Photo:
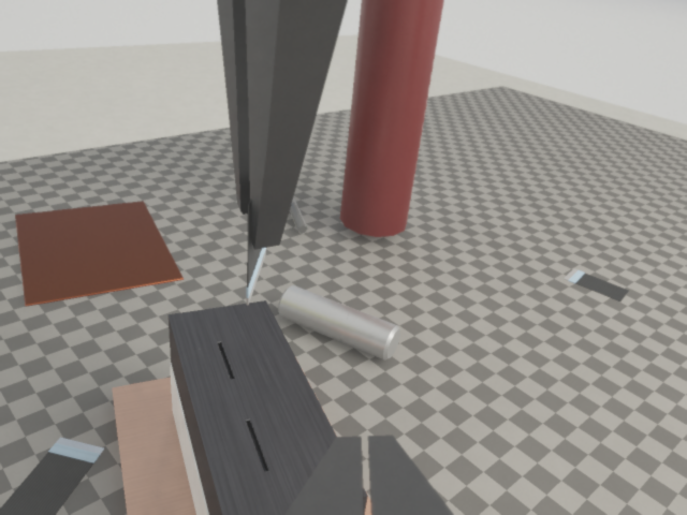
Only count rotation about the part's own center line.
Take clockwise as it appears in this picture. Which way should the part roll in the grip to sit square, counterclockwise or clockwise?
counterclockwise
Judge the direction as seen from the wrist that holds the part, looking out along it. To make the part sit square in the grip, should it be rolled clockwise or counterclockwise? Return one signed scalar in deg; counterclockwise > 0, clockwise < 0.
30
